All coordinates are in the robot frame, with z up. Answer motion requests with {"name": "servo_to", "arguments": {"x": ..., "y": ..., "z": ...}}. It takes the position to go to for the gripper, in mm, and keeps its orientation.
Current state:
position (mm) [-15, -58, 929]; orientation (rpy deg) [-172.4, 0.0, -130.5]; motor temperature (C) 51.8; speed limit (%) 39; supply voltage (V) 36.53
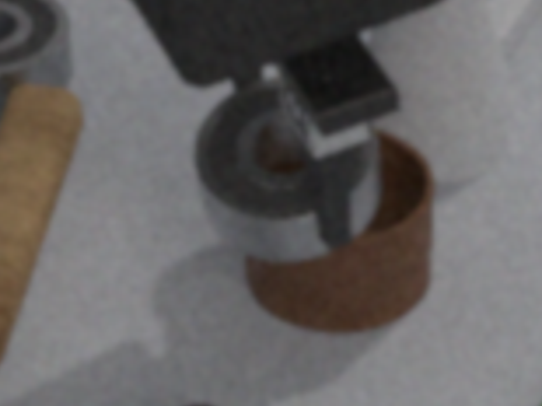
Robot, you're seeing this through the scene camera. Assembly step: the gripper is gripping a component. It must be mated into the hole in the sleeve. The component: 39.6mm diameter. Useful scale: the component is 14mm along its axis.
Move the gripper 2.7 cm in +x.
{"name": "servo_to", "arguments": {"x": 12, "y": -58, "z": 929}}

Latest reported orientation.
[-172.4, 0.0, -130.5]
